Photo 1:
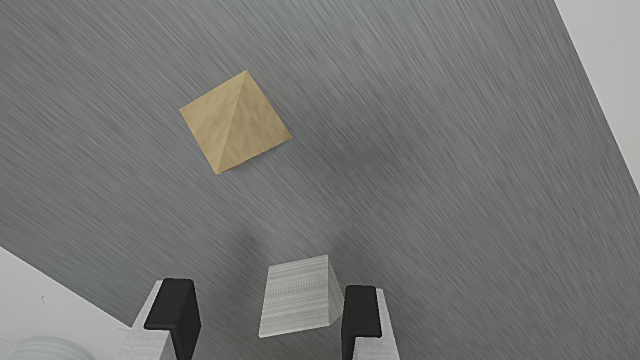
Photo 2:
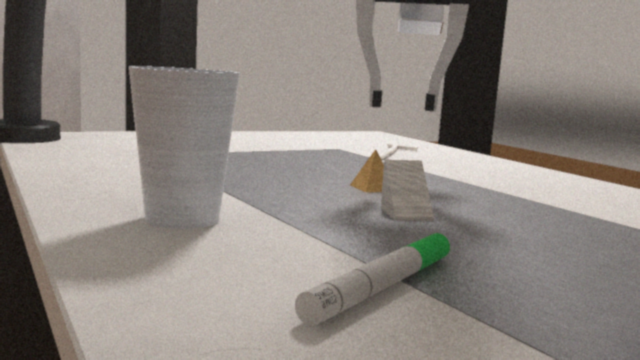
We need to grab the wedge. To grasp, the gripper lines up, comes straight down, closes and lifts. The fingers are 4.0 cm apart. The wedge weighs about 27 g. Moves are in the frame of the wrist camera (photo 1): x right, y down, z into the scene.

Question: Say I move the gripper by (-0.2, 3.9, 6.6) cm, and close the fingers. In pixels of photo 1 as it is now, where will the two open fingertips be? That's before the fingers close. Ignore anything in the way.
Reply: (238, 348) and (329, 351)

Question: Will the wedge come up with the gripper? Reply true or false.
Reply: false

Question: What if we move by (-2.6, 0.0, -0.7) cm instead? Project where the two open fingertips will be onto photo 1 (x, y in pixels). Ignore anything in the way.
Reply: (91, 311) and (246, 317)

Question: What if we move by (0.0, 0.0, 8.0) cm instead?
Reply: (248, 252) and (333, 255)
